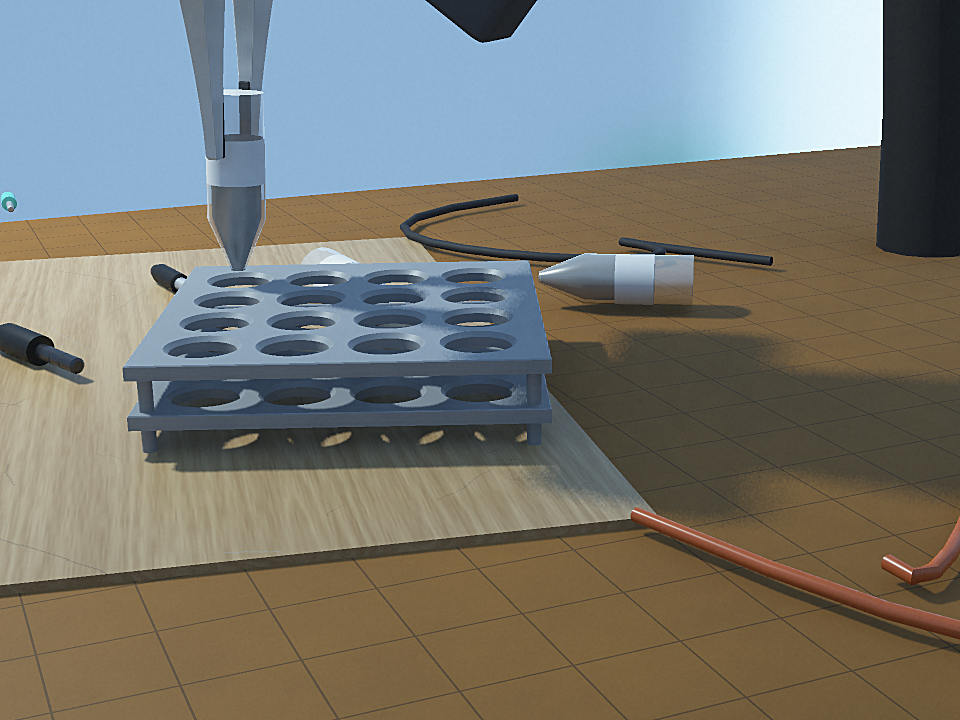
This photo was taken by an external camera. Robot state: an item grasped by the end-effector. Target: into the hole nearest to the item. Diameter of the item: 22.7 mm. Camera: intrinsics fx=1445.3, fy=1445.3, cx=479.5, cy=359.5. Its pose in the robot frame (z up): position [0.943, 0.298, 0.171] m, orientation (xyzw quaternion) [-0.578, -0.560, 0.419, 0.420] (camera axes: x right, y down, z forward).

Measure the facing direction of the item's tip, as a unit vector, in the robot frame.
[0.02, -0.03, -1.00]
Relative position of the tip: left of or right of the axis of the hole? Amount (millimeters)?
0.6 mm left
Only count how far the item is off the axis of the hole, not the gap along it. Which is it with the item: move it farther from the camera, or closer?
Move it farther from the camera, 5.1 mm.
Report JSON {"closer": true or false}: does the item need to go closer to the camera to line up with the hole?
{"closer": false}
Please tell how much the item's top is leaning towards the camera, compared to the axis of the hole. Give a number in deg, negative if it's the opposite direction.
-1.0
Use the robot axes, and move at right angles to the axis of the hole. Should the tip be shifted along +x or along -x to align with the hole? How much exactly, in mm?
5.1 mm -x
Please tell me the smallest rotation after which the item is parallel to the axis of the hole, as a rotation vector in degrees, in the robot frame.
[2, 1, 0]
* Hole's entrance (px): x=240, y=279
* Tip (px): x=238, y=269
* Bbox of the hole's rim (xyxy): [211, 273, 269, 286]
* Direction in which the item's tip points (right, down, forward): [-0.02, 0.96, 0.27]
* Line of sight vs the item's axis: 77.7 degrees
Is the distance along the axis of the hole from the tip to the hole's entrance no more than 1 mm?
No
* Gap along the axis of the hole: 5.4 mm
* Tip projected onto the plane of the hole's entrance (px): x=239, y=282
